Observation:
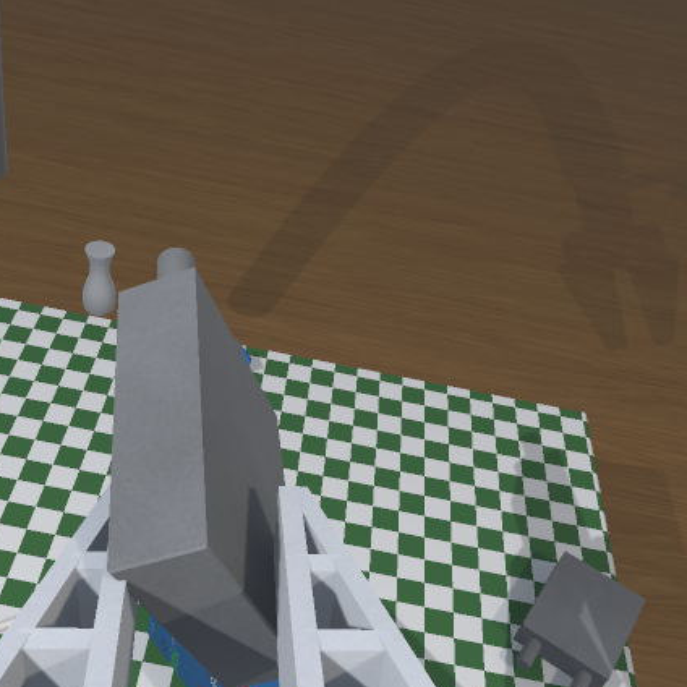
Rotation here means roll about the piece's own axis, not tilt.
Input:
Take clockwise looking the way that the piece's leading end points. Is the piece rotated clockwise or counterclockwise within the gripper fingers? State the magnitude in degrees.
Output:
counterclockwise, 23 degrees
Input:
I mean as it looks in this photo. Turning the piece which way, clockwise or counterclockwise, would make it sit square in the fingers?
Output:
clockwise
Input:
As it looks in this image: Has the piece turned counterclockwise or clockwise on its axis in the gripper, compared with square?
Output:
counterclockwise
